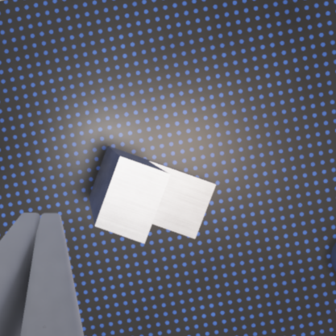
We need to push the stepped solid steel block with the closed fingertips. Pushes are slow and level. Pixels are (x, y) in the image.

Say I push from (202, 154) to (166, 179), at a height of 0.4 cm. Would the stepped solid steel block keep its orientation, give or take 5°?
No.
